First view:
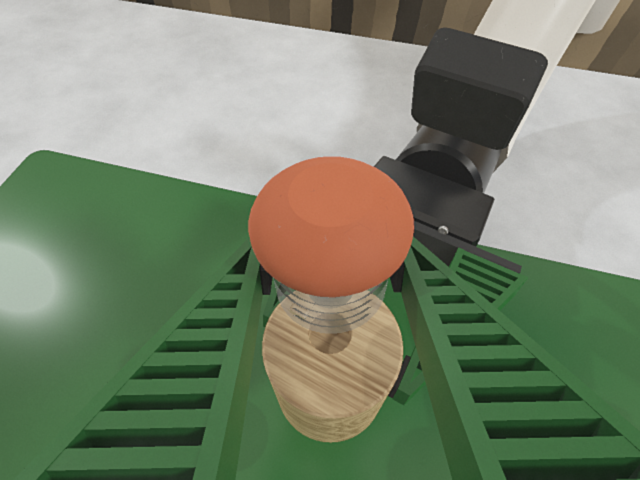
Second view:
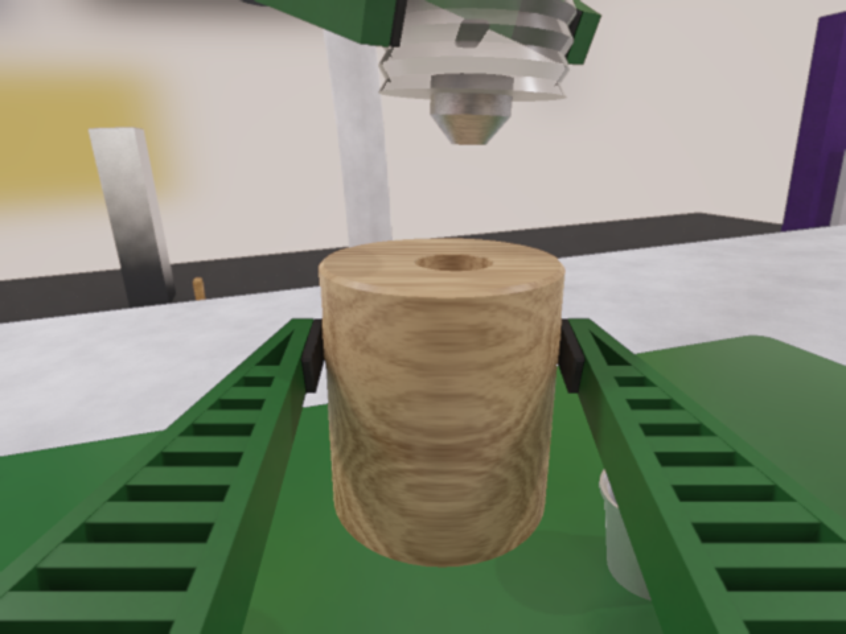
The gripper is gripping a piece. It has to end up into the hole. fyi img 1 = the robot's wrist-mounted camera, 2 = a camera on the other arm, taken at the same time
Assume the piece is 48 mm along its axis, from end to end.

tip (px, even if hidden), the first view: [330, 294]
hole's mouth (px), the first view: [330, 332]
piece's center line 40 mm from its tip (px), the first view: [330, 215]
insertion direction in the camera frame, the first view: [0.00, 0.56, 0.83]
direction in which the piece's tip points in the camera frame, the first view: [0.02, 0.58, 0.81]
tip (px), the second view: [468, 144]
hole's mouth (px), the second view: [453, 261]
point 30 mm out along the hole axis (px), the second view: [456, 102]
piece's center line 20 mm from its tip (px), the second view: [475, 21]
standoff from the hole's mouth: 22.5 mm
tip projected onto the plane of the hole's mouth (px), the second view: [465, 265]
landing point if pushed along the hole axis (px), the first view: [329, 321]
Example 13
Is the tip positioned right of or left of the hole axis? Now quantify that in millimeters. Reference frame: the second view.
right, 2.3 mm
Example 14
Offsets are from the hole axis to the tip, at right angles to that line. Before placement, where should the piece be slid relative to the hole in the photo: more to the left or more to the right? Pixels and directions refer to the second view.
It should be slid more to the left.
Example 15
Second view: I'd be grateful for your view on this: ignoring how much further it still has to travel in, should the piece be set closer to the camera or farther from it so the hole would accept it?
farther
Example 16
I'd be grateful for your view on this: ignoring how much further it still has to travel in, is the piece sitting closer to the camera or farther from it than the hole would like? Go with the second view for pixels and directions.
closer
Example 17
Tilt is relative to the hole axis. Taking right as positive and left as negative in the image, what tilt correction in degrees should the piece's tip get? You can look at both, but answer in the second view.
1.6°
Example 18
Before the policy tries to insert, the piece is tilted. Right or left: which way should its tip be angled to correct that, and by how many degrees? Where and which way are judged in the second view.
Right, 1.6 degrees
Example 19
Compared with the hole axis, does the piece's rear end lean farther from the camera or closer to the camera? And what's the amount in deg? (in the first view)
farther, 1.3°
